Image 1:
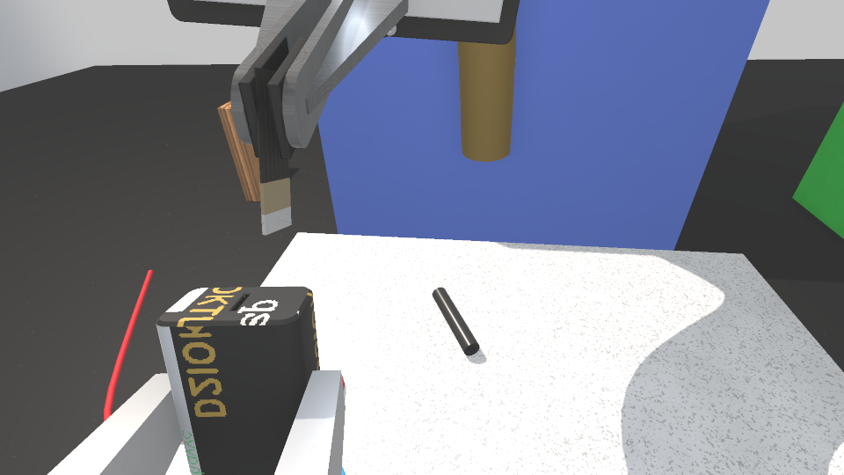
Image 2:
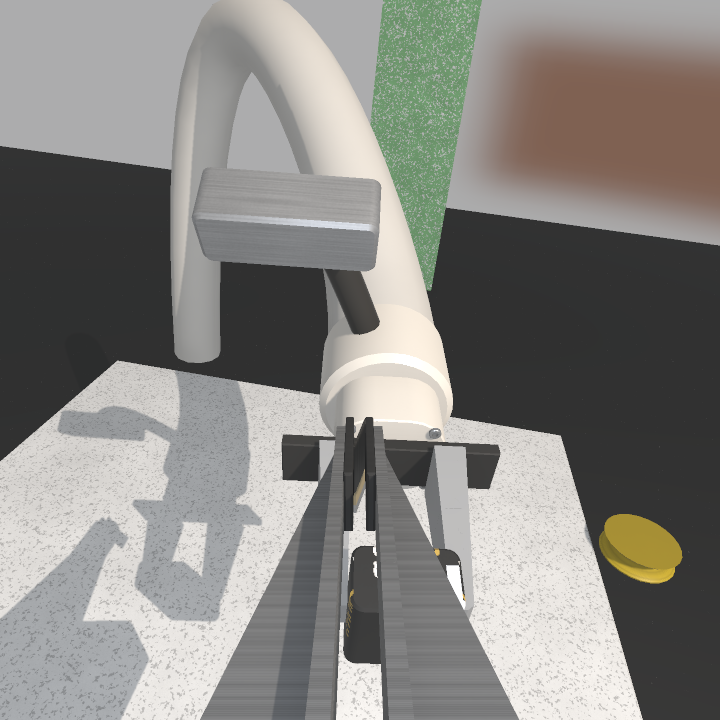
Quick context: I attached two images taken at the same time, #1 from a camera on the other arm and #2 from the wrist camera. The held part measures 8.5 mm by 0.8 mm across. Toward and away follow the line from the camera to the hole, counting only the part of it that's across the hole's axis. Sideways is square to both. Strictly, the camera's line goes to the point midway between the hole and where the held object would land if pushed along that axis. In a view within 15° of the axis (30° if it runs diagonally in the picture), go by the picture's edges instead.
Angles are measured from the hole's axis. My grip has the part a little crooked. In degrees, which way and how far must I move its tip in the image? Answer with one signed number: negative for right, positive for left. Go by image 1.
-4°

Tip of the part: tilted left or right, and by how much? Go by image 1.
Left by 4°

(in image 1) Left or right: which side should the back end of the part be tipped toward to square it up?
Left

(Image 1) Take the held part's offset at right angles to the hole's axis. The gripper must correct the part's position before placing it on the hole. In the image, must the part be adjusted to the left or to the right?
To the left

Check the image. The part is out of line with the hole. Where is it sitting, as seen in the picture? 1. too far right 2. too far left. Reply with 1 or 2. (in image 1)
1

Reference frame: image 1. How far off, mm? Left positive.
-9.6 mm

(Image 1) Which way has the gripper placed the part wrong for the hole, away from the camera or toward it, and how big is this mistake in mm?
Toward the camera, 16.9 mm.

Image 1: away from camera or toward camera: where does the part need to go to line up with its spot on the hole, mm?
away from camera, 16.9 mm
